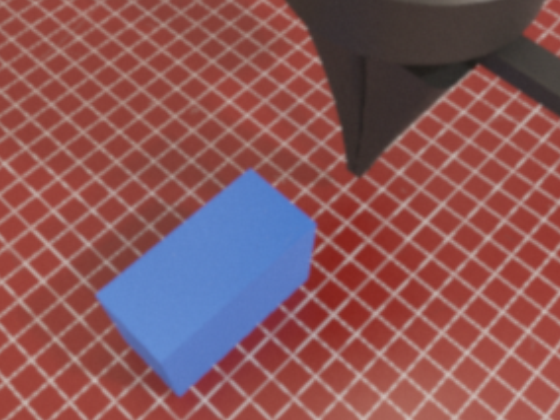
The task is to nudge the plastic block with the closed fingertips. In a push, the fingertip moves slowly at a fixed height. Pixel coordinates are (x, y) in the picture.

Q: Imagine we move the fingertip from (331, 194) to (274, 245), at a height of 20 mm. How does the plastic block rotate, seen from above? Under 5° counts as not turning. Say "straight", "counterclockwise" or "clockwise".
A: straight
